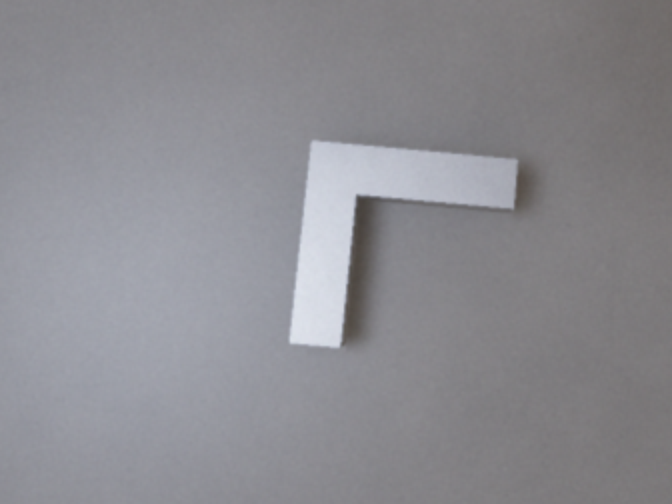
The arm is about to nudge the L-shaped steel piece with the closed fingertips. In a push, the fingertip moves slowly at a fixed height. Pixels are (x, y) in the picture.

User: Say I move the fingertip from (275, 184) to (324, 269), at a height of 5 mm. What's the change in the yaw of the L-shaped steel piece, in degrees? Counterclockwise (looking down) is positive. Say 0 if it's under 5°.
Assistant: 16
